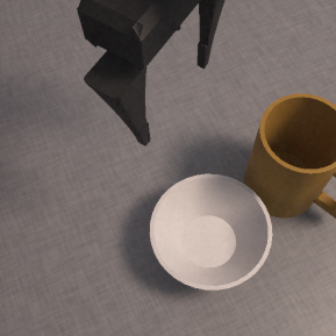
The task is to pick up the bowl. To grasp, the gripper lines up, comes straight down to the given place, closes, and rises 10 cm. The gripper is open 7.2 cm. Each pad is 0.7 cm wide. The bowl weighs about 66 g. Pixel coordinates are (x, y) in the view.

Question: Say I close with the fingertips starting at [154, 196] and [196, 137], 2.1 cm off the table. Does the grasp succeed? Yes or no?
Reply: No
